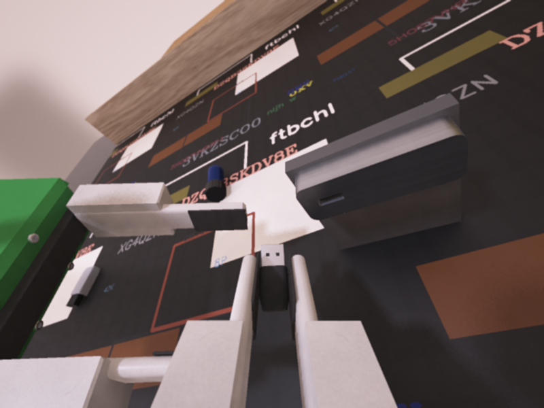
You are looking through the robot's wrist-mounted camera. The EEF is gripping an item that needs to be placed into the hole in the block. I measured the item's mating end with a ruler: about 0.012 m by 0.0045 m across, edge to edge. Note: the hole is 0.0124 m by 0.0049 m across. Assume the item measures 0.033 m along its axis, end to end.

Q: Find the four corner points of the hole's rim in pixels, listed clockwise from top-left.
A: [316, 200], [341, 192], [344, 198], [320, 206]
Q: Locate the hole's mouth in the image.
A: [330, 199]
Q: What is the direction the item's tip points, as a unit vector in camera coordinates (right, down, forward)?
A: [-0.04, -0.88, 0.48]
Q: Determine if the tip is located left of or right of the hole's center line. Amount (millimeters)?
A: left, 31.1 mm
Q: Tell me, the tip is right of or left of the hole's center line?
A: left
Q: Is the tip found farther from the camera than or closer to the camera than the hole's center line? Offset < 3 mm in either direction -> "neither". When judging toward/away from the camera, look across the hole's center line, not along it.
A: farther
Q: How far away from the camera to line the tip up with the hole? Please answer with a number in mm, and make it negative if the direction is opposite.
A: -23.0
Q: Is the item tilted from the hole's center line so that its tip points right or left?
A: left
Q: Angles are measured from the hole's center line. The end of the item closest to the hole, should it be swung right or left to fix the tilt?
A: It should be swung right.
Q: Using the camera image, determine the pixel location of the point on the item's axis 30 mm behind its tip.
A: [274, 304]
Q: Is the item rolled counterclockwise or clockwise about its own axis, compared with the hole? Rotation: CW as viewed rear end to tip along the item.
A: clockwise
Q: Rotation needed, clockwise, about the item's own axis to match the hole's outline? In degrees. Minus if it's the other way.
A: -30
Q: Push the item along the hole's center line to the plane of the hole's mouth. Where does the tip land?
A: [272, 228]
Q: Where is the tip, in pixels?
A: [272, 245]
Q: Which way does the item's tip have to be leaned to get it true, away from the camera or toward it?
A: Away
